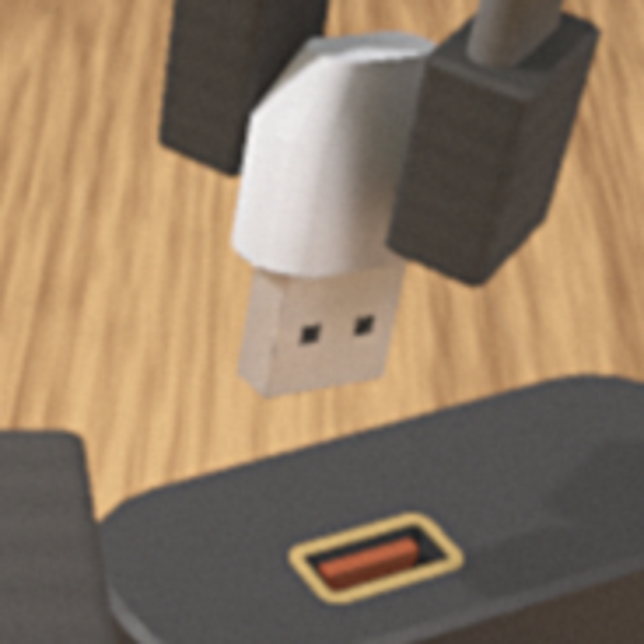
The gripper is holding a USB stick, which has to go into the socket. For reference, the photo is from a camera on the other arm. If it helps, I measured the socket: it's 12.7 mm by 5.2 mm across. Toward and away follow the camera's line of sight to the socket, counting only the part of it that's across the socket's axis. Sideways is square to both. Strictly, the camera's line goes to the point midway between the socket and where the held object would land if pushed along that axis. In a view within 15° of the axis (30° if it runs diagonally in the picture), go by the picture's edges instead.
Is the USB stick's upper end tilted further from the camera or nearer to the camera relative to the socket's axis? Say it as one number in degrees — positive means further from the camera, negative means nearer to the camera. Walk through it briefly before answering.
Tip at [309, 377]
20 mm back along its center line: [351, 159]
If it were straight, that would be at [348, 177]
The difference has a component of 21.0 px further from the camera
At about 6.6 px/mm, that's 21.0 / 6.6 = 3.2 mm
Its upper end leans asin(3.2 / 20) = 9° that way, so its tip points nearer to the camera
=> 9
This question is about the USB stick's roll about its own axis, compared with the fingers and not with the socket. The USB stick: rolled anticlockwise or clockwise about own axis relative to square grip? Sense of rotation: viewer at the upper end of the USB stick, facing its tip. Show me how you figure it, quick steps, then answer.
Across its tip, its midline runs from [249, 387] to [368, 366]
Square in the fingers, that would run from [274, 402] to [342, 352]
So it's rolled about 27° clockwise
=> Clockwise
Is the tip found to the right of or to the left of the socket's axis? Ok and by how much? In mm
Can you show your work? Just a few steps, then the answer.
Tip at [309, 377], socket at [376, 557]
Gap along the axis ≈ 20.0 mm
Pushed straight in, it lands at [275, 549]
Its miss has a component of 99.8 px to the left
Scale that way ≈ 11.55 px/mm
Offset = 99.8 / 11.55 = 8.6 mm
=> 8.6 mm left
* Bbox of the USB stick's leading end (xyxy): [234, 354, 384, 401]
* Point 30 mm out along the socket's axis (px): [440, 289]
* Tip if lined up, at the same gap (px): [417, 385]
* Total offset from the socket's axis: 8.9 mm
